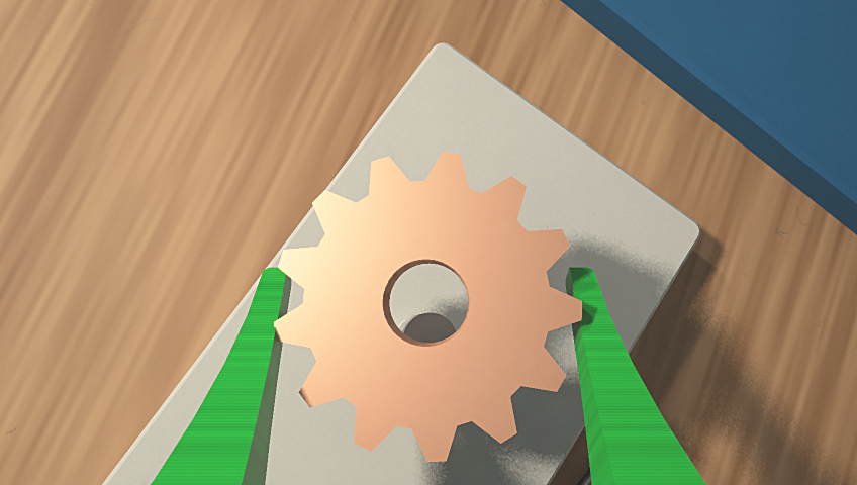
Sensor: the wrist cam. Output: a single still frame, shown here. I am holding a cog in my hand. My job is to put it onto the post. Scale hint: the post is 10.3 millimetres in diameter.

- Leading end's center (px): (428, 302)
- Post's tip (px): (430, 340)
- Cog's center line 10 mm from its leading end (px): (425, 302)
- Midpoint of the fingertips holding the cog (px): (428, 273)
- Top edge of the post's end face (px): (430, 312)
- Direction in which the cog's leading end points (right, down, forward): [0.05, 0.10, 0.99]
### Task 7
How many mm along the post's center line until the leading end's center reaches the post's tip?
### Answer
Hard to tell when looking along the axis: about 9 to 21 mm. A side view would settle it.
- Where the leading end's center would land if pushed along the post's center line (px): (420, 305)
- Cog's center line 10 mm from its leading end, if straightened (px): (436, 300)
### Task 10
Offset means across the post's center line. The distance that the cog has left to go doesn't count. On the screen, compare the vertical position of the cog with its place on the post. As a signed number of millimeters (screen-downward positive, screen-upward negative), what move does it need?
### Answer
+6.5 mm
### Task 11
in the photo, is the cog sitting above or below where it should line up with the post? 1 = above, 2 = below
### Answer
1
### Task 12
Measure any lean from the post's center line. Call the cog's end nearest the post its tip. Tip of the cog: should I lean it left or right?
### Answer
Left.
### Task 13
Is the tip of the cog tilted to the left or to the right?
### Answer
The tip is tilted to the right.
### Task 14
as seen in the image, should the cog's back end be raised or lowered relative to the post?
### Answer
it should be raised.
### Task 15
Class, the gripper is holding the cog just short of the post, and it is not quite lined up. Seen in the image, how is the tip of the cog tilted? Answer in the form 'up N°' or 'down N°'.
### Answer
up 2°
